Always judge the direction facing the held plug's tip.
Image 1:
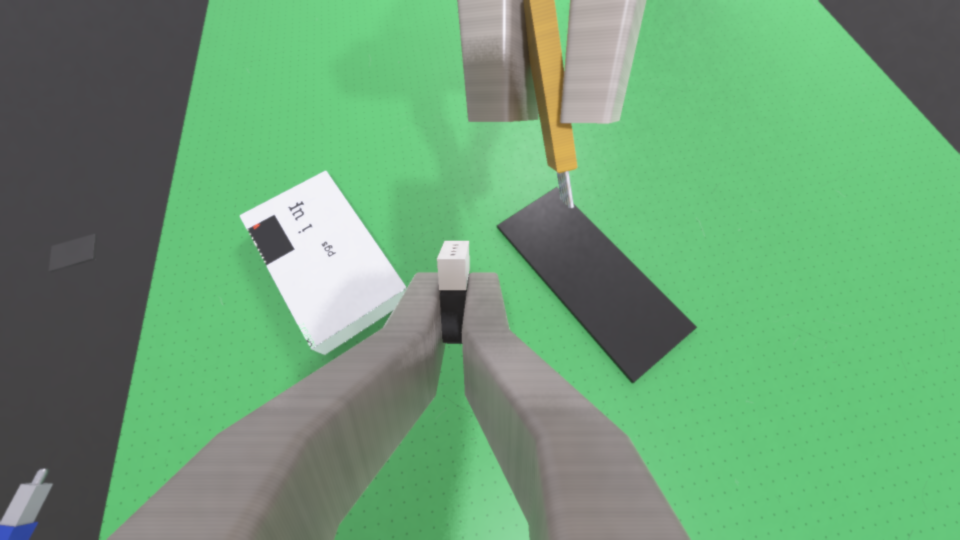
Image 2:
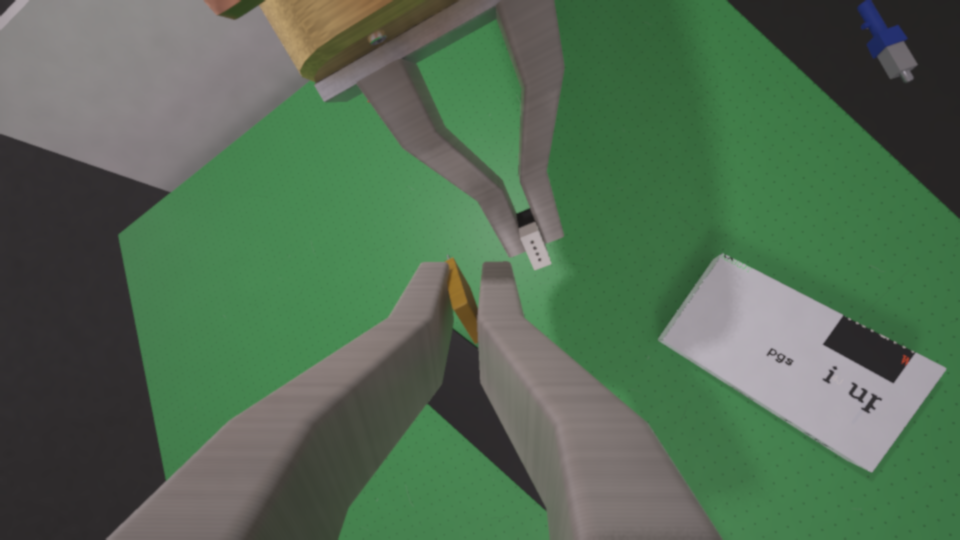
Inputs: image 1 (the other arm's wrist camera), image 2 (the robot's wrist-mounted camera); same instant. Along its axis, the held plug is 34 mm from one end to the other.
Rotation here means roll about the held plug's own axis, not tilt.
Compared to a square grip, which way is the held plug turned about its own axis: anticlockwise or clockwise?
clockwise
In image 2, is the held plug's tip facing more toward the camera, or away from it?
away
